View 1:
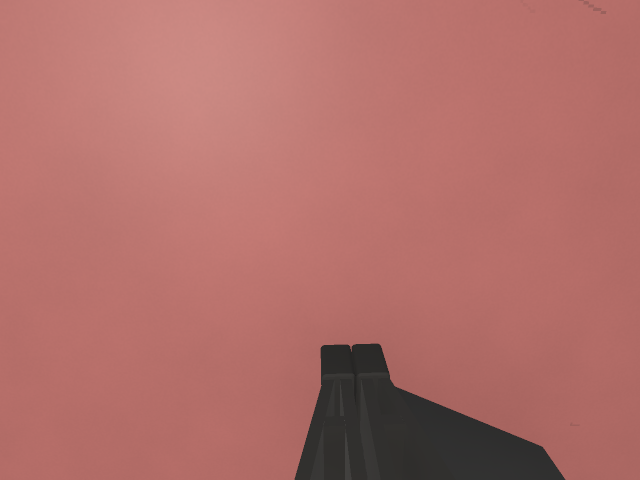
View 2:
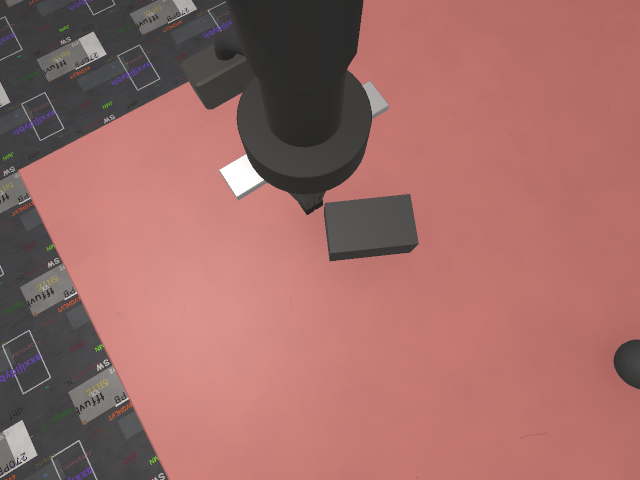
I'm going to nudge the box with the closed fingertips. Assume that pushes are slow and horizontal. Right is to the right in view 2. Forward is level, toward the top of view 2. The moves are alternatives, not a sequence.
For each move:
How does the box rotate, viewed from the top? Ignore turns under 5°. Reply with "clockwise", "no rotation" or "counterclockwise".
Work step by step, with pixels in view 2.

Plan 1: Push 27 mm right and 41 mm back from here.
Center of mass: (368, 228)
Path: (309, 202) to (340, 246)
Looking along the push, its line passes 30 mm right of the center of mass.
Pushing on the right turns it counterclockwise.
Answer: counterclockwise

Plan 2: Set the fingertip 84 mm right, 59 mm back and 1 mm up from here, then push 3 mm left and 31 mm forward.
Center of mass: (368, 228)
Path: (407, 268) to (401, 233)
Looking along the push, its line passes 28 mm right of the center of mass.
Pushing on the right turns it counterclockwise.
Answer: counterclockwise

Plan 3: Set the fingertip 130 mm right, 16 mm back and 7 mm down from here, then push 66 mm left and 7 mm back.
Center of mass: (368, 228)
Path: (455, 221) to (381, 229)
The line of the push goes through the center of mass.
That leaves almost no lever to turn it.
Answer: no rotation
